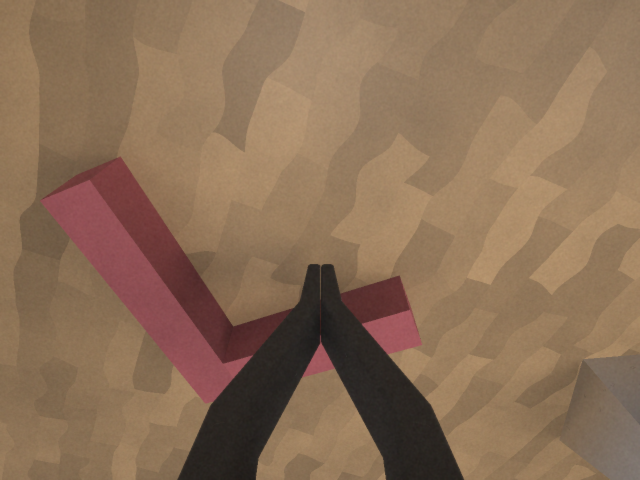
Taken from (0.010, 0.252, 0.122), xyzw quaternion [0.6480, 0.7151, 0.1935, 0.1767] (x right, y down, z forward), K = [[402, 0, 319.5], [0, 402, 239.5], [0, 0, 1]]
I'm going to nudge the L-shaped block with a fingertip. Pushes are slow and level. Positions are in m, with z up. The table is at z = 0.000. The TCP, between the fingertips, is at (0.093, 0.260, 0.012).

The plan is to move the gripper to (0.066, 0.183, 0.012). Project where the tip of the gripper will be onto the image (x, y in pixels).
(74, 192)

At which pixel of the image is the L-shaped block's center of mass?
(235, 311)

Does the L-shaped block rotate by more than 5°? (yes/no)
yes

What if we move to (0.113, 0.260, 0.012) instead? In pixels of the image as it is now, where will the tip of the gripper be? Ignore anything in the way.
(315, 329)
